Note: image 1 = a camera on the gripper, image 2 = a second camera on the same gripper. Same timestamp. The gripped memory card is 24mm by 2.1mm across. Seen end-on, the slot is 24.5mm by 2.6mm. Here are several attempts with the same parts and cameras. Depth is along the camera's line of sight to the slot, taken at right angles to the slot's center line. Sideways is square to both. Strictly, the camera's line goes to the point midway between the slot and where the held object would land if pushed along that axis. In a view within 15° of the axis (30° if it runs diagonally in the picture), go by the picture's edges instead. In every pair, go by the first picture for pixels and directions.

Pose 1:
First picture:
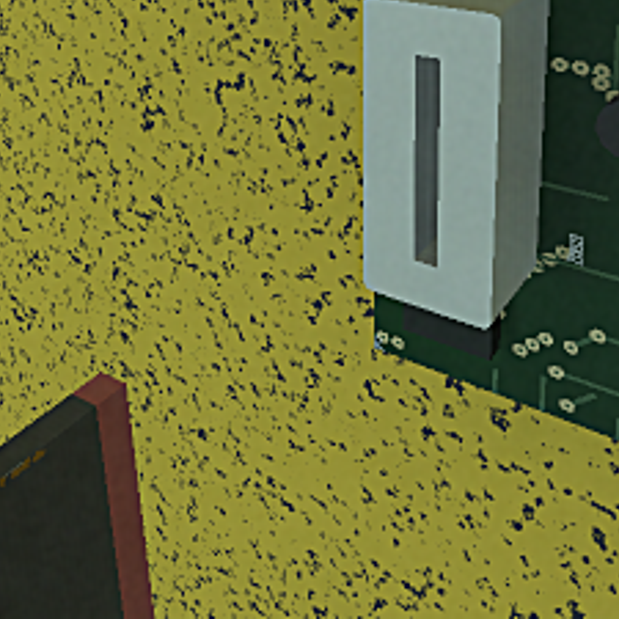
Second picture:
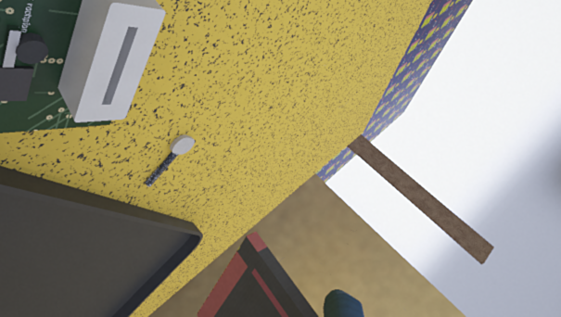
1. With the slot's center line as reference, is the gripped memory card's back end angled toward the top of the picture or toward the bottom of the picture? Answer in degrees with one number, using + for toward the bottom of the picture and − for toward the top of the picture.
-3
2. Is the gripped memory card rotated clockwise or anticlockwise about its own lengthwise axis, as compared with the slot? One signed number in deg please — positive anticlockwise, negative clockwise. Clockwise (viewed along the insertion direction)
4
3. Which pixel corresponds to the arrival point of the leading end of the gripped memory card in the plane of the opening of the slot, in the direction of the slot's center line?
(481, 176)

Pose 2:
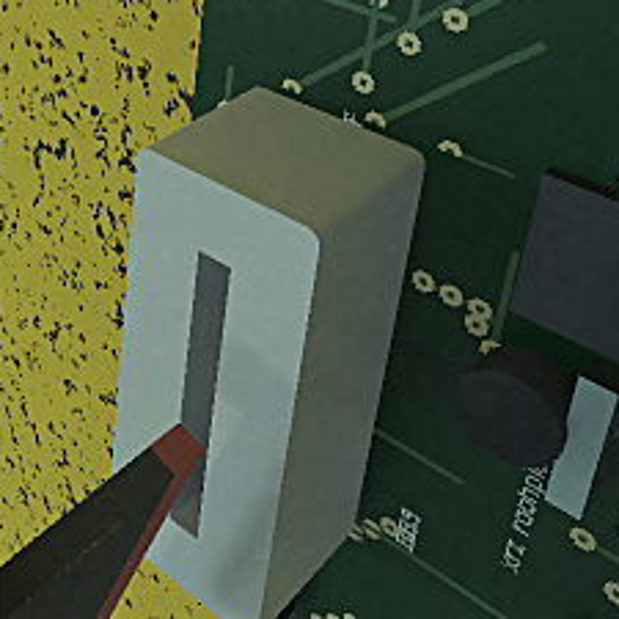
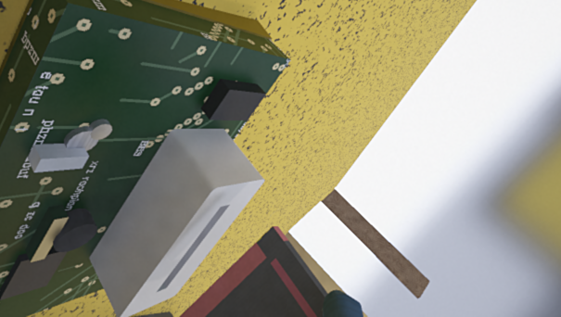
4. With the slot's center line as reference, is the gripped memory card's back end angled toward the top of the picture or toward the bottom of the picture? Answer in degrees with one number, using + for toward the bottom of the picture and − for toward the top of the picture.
-1
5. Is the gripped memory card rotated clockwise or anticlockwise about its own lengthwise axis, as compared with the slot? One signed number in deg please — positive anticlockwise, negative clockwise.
-16
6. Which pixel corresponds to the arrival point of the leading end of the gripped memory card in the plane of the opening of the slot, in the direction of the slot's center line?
(210, 472)

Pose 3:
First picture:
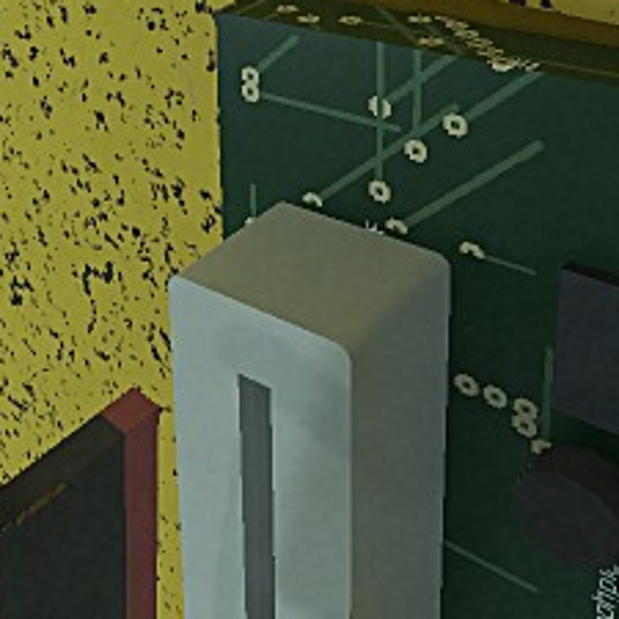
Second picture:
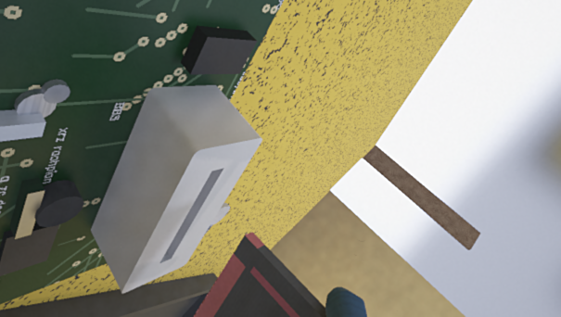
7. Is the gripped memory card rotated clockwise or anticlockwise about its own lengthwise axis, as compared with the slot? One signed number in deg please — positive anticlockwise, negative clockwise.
-9
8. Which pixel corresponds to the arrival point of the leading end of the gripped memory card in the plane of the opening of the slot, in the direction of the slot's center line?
(237, 447)
